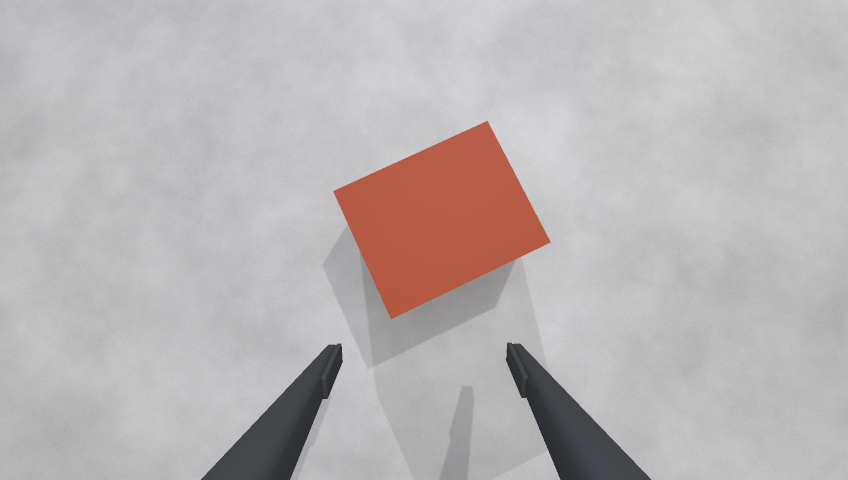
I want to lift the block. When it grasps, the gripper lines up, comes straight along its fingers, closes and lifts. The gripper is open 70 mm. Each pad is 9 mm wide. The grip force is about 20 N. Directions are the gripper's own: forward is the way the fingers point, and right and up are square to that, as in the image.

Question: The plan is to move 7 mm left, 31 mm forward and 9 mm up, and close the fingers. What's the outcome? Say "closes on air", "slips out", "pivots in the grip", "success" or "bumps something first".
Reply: slips out

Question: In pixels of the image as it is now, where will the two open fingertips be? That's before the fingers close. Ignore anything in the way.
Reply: (341, 302) and (477, 301)

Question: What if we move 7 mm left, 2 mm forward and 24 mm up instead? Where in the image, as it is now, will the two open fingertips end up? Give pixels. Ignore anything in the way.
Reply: (322, 297) and (491, 296)

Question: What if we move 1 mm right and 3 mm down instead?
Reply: (345, 359) and (508, 358)

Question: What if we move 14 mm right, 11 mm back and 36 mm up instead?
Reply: (366, 281) and (557, 280)

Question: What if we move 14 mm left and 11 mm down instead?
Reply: (312, 374) and (473, 374)
